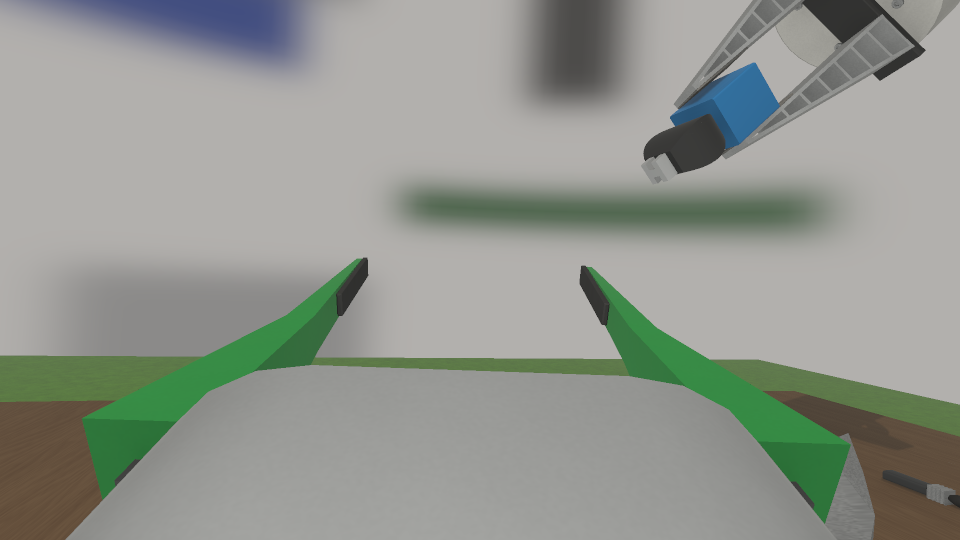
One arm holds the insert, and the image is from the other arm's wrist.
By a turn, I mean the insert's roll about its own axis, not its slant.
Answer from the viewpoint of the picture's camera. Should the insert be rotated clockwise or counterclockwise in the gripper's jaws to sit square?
counterclockwise
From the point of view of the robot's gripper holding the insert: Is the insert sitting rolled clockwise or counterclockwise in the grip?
counterclockwise
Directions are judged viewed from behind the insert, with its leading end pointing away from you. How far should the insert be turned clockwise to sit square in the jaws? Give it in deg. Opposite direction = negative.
16
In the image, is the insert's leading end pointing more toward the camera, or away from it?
toward
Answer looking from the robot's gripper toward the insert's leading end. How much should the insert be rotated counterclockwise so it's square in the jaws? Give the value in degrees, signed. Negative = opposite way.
-16
